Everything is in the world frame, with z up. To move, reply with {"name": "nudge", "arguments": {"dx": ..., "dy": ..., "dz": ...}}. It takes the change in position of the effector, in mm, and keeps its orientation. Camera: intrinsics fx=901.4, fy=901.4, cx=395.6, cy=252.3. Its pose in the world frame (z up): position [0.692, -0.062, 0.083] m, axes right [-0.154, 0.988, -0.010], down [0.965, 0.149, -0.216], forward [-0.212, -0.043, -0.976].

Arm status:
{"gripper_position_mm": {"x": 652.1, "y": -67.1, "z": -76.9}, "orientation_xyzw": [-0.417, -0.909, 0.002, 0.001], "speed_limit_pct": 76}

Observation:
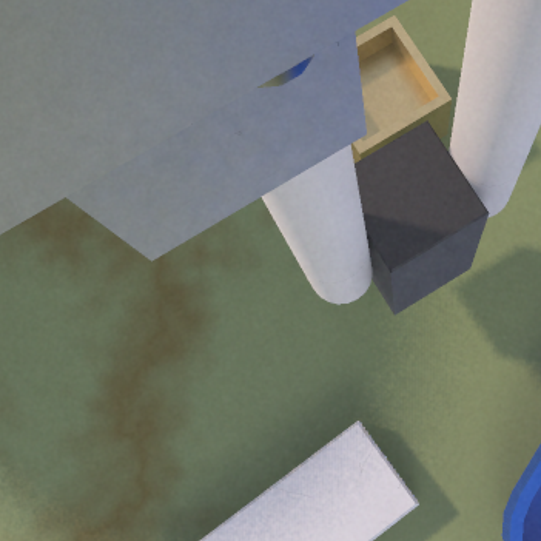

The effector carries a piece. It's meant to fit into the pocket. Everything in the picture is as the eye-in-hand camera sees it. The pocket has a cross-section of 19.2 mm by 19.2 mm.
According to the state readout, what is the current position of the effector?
{"x": 652.1, "y": -67.1, "z": -76.9}
